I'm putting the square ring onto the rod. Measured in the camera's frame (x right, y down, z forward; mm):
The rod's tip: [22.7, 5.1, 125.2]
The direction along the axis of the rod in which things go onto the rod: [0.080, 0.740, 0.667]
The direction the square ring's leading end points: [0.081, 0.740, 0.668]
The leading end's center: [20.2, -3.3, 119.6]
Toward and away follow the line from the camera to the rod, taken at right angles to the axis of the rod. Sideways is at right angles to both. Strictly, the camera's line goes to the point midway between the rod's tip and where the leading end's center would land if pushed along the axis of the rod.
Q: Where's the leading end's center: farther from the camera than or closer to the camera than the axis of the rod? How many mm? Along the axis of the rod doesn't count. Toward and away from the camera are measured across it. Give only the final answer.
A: 1 mm farther

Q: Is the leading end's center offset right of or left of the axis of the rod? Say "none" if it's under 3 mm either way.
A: none

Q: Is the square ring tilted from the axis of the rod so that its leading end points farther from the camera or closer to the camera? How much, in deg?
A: 0°
